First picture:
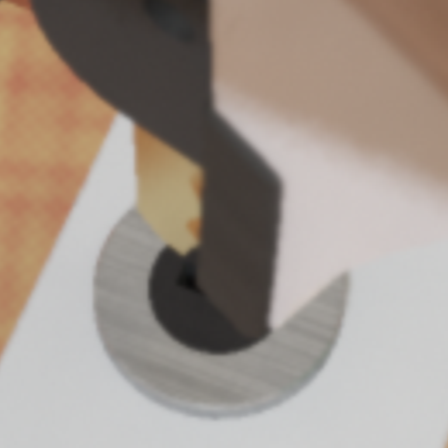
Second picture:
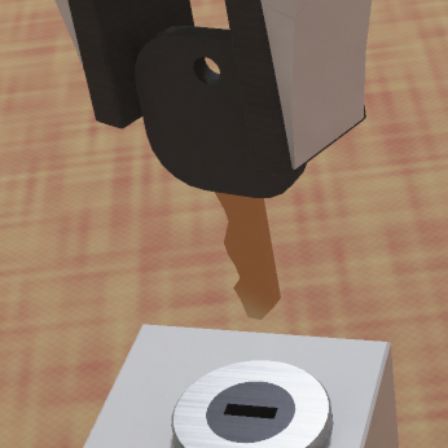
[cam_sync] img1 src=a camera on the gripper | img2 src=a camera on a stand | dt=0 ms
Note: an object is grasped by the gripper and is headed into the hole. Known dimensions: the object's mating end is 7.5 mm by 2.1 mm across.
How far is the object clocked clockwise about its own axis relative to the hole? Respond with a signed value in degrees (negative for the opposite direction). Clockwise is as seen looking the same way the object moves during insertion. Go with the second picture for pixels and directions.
14
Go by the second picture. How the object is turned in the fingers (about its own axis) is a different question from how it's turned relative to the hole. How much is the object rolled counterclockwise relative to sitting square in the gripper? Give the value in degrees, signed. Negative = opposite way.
12
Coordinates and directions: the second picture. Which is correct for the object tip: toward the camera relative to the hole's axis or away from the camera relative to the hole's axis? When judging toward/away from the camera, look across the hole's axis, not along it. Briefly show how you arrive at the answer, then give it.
The second picture: lower end at (257, 314), hole at (250, 411)
The first picture: lower end at (180, 238), hole at (218, 287)
Let g be the gap along the axis, d the offset away from the second picture's camera, and s the offset to the right in the second picture
s ≈ 3.1 mm
In the second picture it looks 13.5 mm out along the axis: 0.75 g + 0.67 d - 0.01 s = 13.5
In the first picture it looks 4.2 mm out along the axis: 0.37 g - 0.93 d + 0.05 s = 4.2
Solving: g = 16.2 mm, d = 2.1 mm
=> Away
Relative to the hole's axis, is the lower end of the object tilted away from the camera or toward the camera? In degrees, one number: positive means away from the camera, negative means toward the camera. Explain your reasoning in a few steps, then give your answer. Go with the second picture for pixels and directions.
If it were straight, the object would be seen about 52° from end-on
It's seen about 54° from end-on
Its rear end leans 54 - 52 = 2° away from the camera, so its lower end points toward the camera
=> -2
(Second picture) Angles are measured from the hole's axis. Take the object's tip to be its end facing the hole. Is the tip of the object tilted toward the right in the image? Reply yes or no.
yes
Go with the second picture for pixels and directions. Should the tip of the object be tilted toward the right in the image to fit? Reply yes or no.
no
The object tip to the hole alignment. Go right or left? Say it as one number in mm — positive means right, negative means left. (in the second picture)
-3.1
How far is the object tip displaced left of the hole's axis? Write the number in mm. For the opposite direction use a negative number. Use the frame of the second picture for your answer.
-3.1
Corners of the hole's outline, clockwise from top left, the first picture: (185, 262), (262, 290), (252, 313), (175, 284)
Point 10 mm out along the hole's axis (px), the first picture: (218, 246)
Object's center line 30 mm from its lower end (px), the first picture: (182, 78)
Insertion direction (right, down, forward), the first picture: [0.03, 0.35, 0.93]
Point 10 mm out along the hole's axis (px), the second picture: (243, 360)
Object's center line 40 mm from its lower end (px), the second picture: (212, 68)
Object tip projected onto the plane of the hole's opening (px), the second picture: (269, 399)
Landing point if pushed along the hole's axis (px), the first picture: (185, 306)
